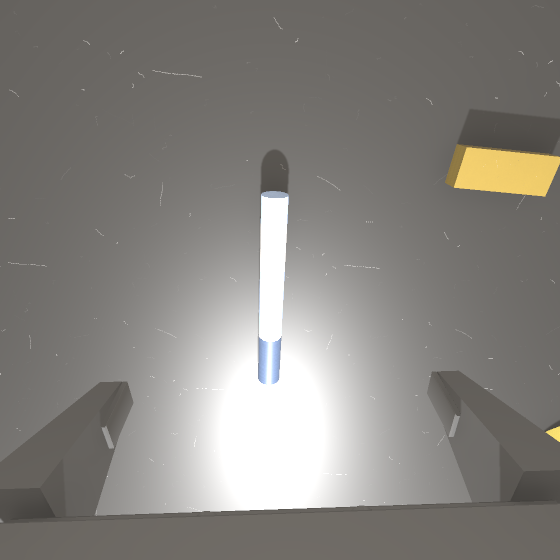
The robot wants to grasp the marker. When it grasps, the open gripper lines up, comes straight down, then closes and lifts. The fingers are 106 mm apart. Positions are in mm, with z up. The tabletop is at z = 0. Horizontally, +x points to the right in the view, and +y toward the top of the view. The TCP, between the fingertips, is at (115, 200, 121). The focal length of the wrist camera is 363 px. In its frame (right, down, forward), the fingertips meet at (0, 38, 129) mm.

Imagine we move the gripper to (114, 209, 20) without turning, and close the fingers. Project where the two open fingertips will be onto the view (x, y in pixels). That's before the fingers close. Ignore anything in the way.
(183, 253) and (363, 247)

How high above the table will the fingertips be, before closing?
20 mm

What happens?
The fingers miss it, and close on air.
